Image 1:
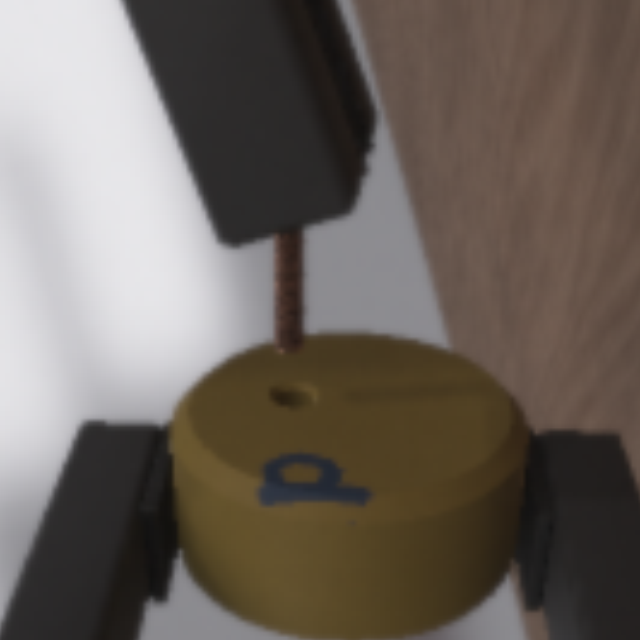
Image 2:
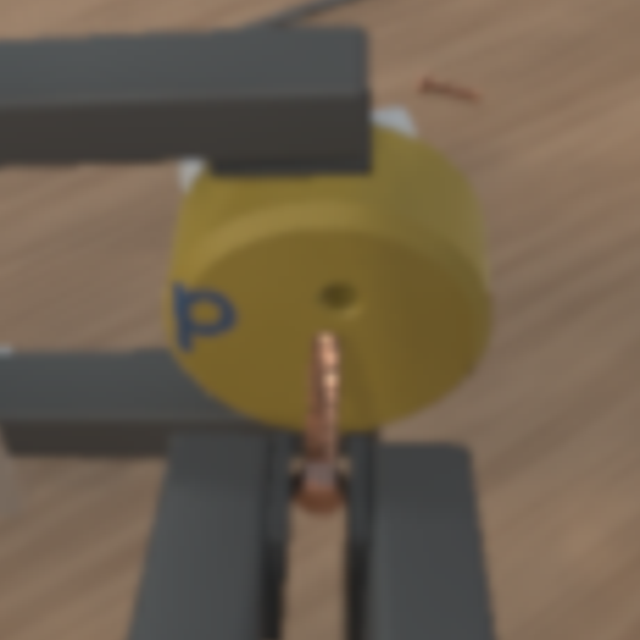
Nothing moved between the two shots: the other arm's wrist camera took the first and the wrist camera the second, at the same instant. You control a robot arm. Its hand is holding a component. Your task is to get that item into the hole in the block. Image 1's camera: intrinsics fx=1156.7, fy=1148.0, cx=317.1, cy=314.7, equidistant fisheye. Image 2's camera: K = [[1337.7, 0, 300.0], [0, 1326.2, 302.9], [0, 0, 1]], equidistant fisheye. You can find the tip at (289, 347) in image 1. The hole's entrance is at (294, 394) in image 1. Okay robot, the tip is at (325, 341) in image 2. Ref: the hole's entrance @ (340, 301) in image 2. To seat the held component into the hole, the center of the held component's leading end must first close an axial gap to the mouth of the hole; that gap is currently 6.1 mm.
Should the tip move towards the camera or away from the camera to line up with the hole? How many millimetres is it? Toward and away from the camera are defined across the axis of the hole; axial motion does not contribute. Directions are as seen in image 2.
Away, 0.3 mm
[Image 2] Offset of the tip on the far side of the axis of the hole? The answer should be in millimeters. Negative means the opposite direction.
-0.3
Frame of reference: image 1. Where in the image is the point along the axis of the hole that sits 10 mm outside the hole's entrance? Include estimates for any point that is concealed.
(293, 305)
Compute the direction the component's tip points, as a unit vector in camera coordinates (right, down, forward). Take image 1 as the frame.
[0.00, 0.90, 0.43]
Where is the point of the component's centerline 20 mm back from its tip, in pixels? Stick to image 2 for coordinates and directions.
(319, 499)
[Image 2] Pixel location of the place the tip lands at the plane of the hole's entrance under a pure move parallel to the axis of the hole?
(327, 299)
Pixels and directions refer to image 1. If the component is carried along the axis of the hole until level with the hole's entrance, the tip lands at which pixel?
(290, 400)
